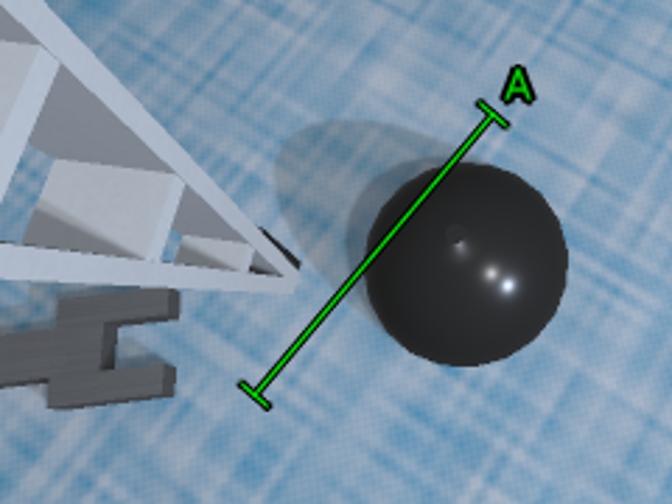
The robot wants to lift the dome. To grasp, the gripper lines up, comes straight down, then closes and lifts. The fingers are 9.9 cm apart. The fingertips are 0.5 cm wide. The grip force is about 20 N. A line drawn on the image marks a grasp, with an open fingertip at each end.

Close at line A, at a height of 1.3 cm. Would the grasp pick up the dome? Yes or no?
No
